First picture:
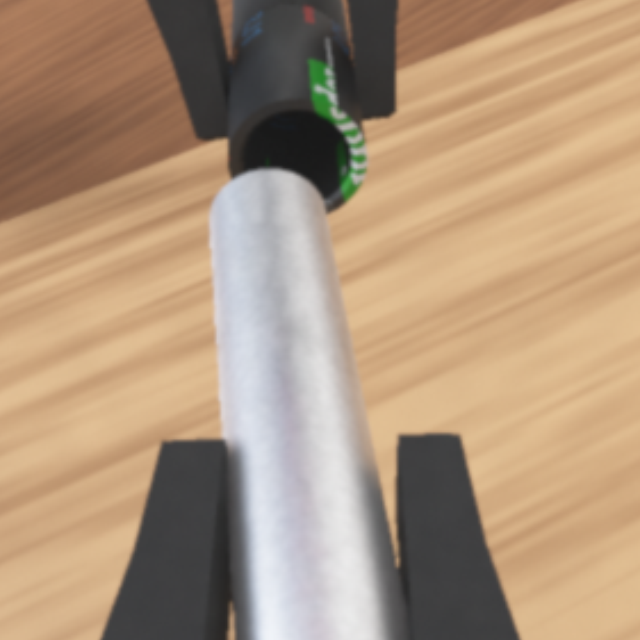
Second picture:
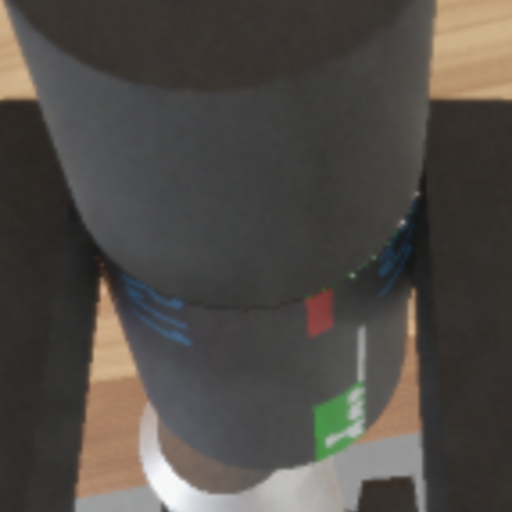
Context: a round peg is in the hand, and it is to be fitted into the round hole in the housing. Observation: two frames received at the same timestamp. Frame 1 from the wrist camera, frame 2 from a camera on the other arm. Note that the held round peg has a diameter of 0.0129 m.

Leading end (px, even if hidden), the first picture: x=267, y=211
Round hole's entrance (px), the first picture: x=297, y=163
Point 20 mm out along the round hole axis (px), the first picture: x=304, y=267
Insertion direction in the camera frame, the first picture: [-0.07, -0.74, 0.67]
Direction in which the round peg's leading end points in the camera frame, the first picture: [-0.13, -0.74, 0.66]
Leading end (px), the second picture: x=226, y=424
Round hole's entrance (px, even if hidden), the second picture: x=271, y=337
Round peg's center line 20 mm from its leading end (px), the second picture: x=260, y=499
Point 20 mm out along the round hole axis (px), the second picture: x=283, y=436
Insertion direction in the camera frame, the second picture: [-0.02, -0.54, -0.84]
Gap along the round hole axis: 11.5 mm
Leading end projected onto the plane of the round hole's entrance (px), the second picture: x=212, y=365
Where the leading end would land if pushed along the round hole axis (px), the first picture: x=265, y=154

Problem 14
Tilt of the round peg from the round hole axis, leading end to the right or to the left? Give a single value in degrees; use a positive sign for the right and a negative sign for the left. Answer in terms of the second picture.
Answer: -4

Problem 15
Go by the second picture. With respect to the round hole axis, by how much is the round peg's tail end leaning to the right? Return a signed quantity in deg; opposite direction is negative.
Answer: +4

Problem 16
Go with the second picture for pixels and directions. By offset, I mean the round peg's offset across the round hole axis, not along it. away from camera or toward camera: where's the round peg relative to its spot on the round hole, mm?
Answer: toward camera, 1.1 mm

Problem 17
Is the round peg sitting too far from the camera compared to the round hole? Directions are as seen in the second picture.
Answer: No

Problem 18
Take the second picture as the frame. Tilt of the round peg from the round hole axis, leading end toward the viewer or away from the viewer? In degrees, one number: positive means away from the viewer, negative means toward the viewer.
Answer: 0

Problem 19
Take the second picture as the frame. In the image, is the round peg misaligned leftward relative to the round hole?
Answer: Yes

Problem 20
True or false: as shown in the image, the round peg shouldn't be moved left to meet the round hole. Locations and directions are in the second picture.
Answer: True
